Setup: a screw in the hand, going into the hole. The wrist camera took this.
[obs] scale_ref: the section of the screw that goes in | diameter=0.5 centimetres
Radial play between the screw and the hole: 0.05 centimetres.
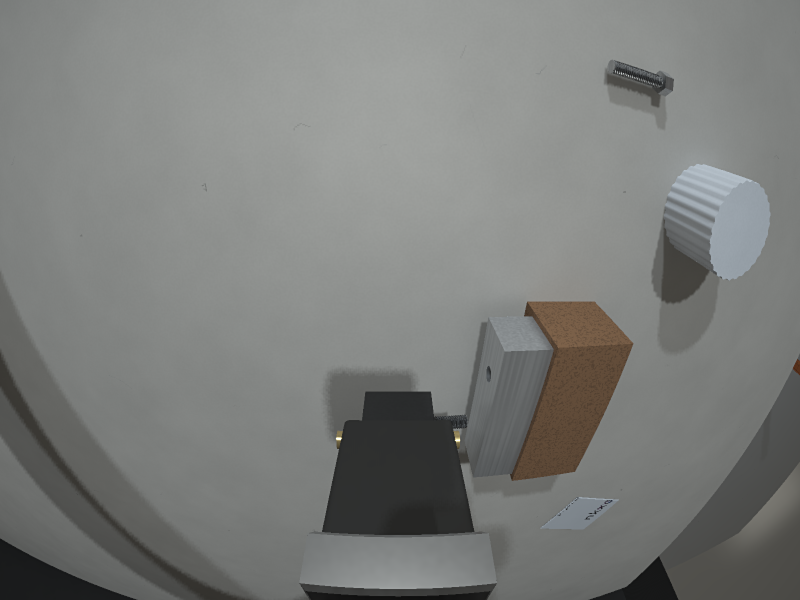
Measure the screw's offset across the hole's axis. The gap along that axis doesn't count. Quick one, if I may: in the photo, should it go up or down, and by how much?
Up, 16.3 mm
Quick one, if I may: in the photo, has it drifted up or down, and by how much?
Down, 16.3 mm
